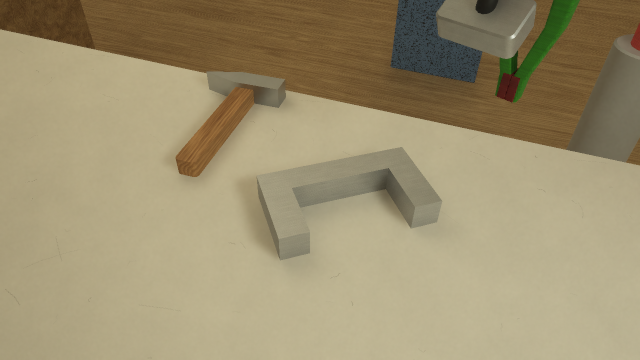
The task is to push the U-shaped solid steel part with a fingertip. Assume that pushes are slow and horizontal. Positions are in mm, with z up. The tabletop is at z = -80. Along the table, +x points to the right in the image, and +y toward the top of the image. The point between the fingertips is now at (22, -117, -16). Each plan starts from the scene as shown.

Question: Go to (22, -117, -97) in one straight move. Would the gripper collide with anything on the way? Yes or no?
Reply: Yes

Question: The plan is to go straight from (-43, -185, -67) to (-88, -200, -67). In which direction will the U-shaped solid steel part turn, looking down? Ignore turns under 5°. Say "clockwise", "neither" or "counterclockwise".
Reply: neither

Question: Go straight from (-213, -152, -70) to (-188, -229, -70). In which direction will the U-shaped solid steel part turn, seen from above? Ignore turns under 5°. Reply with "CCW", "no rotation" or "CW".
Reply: CCW

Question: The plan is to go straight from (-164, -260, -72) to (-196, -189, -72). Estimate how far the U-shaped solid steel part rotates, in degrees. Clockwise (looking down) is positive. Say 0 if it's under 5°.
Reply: 24

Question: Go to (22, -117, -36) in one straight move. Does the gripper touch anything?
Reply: No

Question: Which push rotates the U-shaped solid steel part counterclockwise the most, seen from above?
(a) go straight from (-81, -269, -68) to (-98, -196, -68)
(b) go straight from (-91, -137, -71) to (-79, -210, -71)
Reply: (a)
